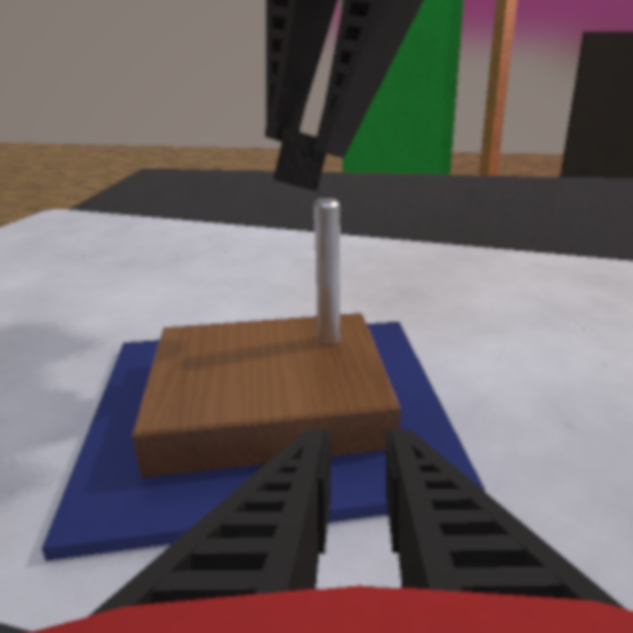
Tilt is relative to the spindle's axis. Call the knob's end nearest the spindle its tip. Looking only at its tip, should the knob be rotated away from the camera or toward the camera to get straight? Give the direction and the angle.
Away from the camera, 13°
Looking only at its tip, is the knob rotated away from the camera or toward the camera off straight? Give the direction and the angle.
Toward the camera, 13°
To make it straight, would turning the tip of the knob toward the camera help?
No
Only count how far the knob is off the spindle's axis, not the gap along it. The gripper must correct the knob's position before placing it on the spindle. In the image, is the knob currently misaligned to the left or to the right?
To the left
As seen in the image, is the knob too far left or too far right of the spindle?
Too far left
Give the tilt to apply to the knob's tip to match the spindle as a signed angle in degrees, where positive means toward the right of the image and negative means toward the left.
+16°
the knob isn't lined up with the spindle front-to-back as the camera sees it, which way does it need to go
forward, toward the camera
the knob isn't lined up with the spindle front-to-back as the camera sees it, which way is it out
back, away from the camera
